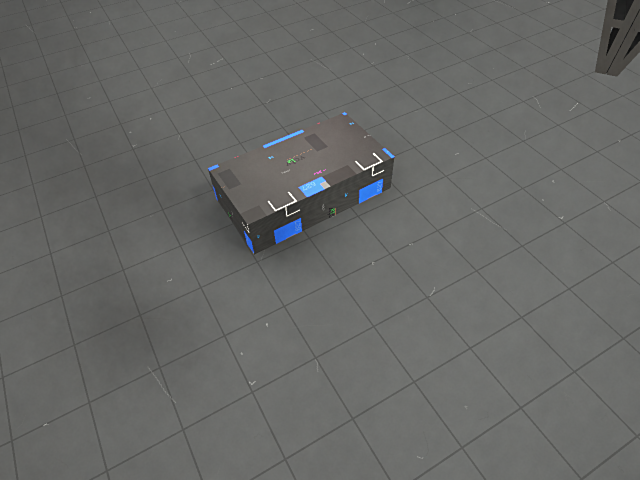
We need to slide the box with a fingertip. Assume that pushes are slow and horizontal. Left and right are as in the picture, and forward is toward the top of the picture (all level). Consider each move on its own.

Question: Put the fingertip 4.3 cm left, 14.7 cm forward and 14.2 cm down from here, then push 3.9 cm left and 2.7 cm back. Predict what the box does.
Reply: It slides along with almost no turn.

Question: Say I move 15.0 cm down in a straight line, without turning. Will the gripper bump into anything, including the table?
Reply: No

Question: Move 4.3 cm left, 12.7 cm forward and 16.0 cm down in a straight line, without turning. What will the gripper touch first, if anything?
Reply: The box
